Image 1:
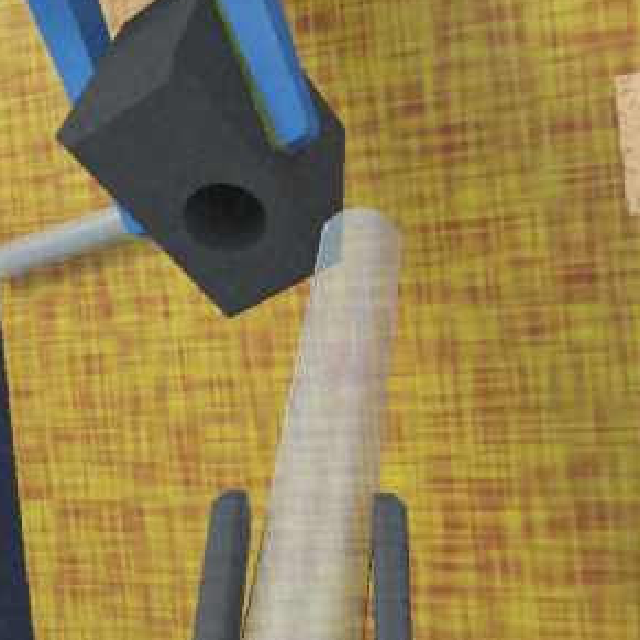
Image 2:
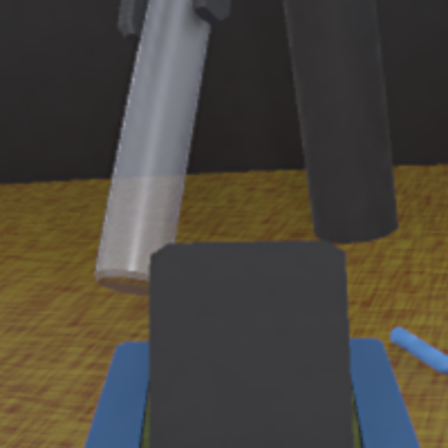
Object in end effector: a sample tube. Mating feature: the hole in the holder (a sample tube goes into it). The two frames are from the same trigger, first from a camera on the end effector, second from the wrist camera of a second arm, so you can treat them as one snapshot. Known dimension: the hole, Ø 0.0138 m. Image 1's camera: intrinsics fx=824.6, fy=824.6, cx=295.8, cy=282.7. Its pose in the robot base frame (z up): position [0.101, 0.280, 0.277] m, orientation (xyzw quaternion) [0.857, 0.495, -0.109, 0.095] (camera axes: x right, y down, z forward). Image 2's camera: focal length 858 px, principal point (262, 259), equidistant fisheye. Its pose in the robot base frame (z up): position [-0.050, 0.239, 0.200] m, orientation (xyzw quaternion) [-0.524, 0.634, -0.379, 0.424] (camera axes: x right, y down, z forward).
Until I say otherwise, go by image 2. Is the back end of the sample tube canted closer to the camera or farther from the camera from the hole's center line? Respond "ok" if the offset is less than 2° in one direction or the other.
ok
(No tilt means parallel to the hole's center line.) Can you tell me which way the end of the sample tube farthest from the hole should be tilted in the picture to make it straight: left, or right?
Left
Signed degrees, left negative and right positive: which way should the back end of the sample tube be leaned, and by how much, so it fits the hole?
-8.0°
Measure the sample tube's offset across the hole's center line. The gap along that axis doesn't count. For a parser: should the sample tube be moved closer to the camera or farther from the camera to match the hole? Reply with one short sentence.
It should be moved closer to the camera.
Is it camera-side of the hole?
No.
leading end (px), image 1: (362, 235)
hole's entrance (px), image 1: (225, 218)
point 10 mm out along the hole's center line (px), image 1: (216, 255)
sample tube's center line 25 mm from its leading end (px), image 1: (345, 353)
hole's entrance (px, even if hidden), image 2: (235, 285)
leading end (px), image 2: (130, 286)
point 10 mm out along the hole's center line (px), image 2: (234, 224)
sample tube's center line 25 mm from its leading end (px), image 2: (153, 154)
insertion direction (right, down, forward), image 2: [0.02, 0.96, -0.27]
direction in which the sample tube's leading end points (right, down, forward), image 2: [-0.12, 0.95, -0.30]
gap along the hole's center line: 3.3 mm
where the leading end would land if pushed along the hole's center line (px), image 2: (130, 305)
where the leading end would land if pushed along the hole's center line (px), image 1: (362, 224)
